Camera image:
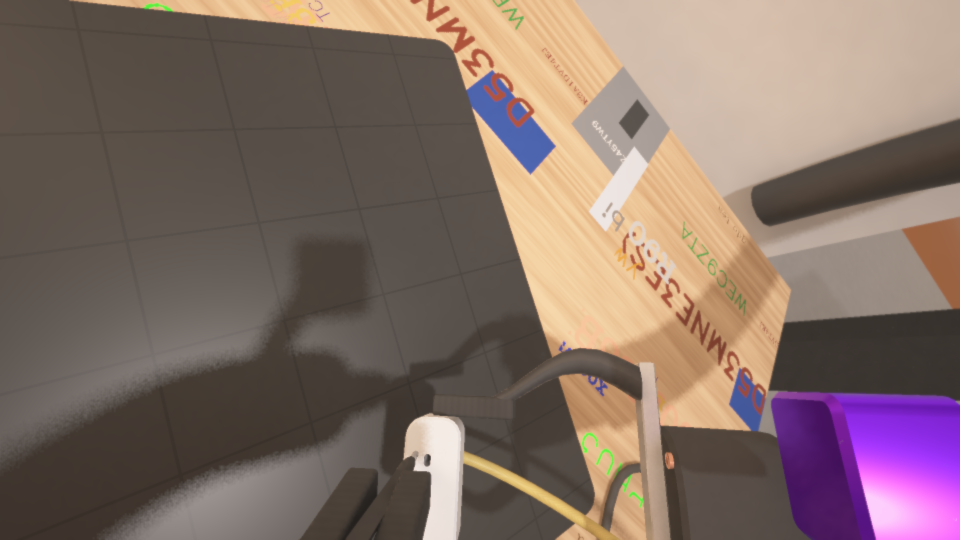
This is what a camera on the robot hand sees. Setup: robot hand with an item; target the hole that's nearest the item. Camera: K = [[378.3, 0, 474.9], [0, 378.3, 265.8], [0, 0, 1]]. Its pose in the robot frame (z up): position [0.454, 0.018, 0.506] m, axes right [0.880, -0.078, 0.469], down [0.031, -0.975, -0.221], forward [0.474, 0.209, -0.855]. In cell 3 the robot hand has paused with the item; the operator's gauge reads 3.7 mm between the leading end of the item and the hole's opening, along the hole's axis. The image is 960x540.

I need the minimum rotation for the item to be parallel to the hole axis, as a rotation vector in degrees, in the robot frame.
[-4, -1, -2]

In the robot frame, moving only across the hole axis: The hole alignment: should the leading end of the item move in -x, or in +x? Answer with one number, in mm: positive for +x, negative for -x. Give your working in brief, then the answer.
Move right ≈ 4.3 mm, along [0.86, -0.07, 0.51]
Move down in the image ≈ 2.0 mm, along [-0.11, -0.99, 0.05]
x: 4.3 × 0.86 + 2.0 × -0.11 = 3.5 mm
Answer: 3.5

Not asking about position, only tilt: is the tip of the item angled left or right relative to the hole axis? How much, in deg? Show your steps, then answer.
Tip at (414, 456)
50 mm back along its center line: (380, 508)
If it were straight, that would be at (375, 490)
The difference has a component of 6.1 px right
At about 3.96 px/mm, that's 6.1 / 3.96 = 1.5 mm
Its back end leans asin(1.5 / 50) = 2° that way, so its tip points left
Answer: 2 degrees left

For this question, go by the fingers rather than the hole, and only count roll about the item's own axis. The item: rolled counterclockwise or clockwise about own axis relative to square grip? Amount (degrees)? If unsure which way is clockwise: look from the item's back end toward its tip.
25 degrees clockwise

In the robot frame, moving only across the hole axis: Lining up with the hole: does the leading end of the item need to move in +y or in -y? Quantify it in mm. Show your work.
Move right ≈ 4.3 mm, along [0.86, -0.07, 0.51]
Move down in the image ≈ 2.0 mm, along [-0.11, -0.99, 0.05]
y: 4.3 × -0.07 + 2.0 × -0.99 = -2.3 mm
Answer: 2.3 mm -y

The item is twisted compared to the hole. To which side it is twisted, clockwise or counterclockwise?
Clockwise

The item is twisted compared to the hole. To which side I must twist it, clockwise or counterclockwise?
Counterclockwise

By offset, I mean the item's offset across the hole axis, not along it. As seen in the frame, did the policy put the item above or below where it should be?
Above

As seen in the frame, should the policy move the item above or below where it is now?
Below

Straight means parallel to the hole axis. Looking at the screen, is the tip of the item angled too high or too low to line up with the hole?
Too high

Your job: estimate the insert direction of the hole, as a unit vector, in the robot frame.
[0.50, -0.10, -0.86]

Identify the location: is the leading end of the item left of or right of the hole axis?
Left
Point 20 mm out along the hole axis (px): (417, 471)
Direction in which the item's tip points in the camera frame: [0.01, 0.23, 0.97]
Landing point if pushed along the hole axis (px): (416, 454)
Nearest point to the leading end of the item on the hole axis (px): (425, 462)
